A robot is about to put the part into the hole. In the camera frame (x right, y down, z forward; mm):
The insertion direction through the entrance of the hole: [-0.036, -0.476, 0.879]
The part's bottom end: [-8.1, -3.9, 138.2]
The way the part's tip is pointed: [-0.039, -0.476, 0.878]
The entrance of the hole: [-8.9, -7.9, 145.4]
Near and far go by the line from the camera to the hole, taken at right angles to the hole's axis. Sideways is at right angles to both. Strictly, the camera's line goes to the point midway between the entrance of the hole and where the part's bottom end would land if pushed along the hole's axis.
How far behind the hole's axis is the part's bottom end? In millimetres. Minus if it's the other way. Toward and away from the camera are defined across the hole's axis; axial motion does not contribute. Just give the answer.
0.1
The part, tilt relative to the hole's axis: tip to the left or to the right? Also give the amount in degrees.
0°
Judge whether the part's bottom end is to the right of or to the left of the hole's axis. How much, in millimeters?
right, 0.6 mm
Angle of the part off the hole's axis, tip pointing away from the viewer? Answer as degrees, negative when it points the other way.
0
